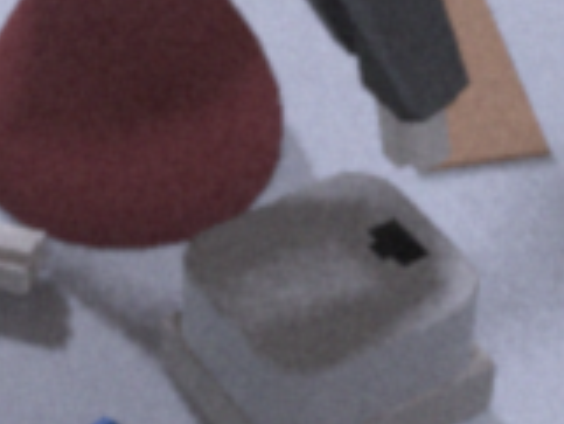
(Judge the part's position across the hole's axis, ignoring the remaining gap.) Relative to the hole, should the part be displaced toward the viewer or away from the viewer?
Away from the viewer

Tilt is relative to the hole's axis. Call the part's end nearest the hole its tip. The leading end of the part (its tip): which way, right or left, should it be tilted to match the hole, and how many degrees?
Left, 8.3°

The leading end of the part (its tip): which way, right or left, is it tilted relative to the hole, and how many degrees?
Right, 8.3°

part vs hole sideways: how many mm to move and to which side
1.8 mm, left
